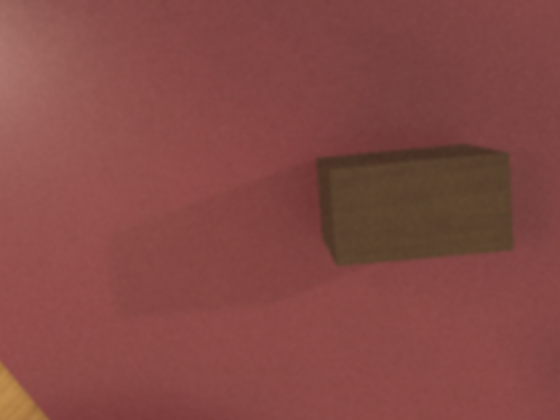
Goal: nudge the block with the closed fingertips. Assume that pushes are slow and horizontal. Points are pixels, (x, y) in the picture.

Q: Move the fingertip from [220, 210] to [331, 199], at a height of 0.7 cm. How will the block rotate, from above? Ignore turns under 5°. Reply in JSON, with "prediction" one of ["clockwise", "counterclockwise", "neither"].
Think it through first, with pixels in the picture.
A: In the picture, it goes mostly right.
The center of mass is at [406, 200]. Projected to the push's height, it's at [396, 194].
The push's line passes through the center of mass.
Pushing right, through the center of mass, slides it with almost no turn.
Answer: {"prediction": "neither"}
